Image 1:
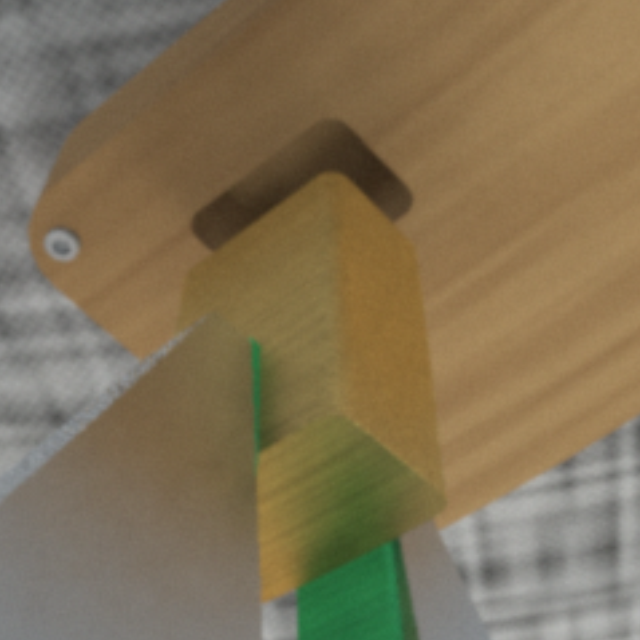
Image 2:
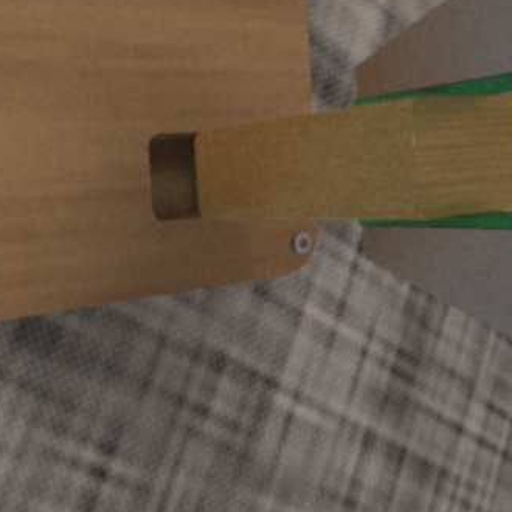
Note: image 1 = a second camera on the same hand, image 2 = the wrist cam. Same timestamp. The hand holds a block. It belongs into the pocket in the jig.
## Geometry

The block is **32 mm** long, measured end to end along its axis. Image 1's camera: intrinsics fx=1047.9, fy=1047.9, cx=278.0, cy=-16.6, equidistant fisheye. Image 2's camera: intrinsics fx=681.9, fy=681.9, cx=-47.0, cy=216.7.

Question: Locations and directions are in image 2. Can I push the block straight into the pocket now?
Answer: Yes. It's lined up and straight, so push it straight in.

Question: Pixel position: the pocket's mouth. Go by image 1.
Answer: (301,214)

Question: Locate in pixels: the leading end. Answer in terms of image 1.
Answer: (299,268)

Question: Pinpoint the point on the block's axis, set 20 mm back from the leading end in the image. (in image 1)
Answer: (293,410)

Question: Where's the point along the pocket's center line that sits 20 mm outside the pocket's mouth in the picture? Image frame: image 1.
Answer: (295,334)

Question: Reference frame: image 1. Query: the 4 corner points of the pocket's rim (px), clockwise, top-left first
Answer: (181,223), (332,109), (422,202), (272,306)

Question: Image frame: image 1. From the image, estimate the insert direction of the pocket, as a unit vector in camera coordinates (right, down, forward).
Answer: [0.04, -0.34, 0.94]

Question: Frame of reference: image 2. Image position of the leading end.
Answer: (246,171)

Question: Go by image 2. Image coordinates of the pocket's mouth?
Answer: (199,174)

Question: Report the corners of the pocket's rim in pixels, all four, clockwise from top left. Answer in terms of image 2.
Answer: (147,134), (243,130), (248,212), (152,222)

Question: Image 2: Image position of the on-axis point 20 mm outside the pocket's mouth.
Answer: (303,167)

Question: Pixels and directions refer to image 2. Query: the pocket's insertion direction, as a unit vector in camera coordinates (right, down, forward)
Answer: [-0.40, 0.00, 0.92]

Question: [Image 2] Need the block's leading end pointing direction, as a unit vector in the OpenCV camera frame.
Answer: [-0.40, 0.00, 0.92]

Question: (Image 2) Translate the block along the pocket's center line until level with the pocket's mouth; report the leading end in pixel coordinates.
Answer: (198,175)

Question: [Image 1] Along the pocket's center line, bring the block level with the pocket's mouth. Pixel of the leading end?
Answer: (301,212)
